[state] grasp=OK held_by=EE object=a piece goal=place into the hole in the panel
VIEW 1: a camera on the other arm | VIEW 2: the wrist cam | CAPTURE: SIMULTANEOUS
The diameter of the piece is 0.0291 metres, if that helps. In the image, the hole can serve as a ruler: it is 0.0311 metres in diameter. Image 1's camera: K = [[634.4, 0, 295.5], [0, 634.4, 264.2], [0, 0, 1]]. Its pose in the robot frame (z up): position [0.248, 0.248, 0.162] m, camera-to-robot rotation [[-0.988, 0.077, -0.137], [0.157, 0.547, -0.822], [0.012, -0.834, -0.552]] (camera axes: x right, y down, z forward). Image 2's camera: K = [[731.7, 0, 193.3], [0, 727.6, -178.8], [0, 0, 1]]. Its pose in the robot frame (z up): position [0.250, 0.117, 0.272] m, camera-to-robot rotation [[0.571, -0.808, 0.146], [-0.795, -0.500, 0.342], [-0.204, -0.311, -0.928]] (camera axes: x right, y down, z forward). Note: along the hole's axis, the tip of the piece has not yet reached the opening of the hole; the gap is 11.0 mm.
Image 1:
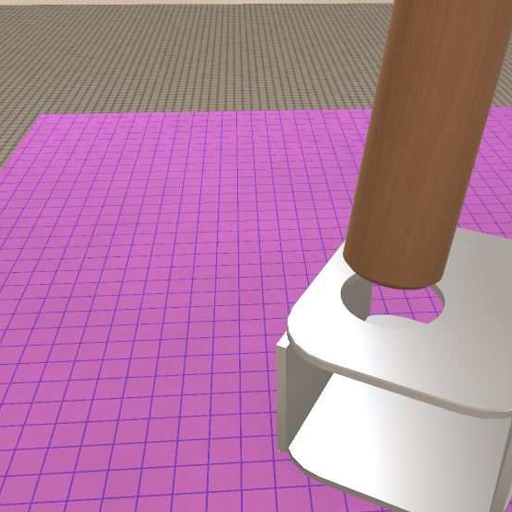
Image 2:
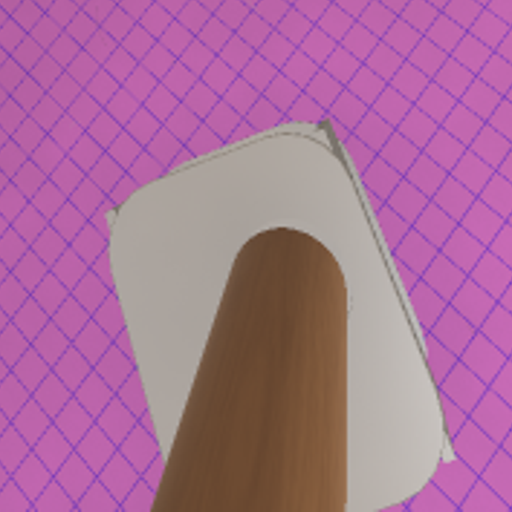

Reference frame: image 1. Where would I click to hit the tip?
(391, 268)
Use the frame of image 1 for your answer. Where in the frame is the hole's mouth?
(392, 296)
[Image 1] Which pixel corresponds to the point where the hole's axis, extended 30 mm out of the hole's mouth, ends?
(402, 207)
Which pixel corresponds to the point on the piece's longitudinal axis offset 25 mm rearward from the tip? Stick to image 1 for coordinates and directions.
(410, 187)
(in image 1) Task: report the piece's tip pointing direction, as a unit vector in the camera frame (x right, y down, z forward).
[-0.15, 0.89, 0.43]
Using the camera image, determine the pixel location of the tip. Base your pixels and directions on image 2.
(288, 285)
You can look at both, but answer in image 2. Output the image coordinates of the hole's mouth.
(292, 284)
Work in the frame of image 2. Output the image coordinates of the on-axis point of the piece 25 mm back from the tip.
(278, 341)
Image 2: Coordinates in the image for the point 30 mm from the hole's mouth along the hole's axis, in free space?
(281, 321)
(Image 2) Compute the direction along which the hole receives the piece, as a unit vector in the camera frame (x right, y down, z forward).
[0.20, 0.31, 0.93]
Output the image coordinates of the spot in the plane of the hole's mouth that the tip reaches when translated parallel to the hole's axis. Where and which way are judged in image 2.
(291, 274)
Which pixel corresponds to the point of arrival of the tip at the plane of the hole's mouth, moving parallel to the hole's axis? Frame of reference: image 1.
(387, 299)
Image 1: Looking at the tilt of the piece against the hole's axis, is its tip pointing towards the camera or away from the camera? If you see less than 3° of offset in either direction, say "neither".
towards
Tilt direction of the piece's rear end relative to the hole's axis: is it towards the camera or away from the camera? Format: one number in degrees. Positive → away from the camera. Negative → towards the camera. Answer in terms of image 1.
9
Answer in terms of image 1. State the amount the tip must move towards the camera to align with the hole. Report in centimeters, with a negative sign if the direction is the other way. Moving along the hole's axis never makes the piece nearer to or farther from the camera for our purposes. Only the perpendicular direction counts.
-0.20
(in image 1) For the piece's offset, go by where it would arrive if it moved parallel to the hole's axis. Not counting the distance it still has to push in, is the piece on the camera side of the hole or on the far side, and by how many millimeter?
On the camera side, 2.0 mm.
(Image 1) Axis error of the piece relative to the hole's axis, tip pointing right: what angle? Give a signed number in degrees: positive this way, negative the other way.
-6
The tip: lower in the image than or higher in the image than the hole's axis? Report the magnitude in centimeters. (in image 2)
0.23 cm higher
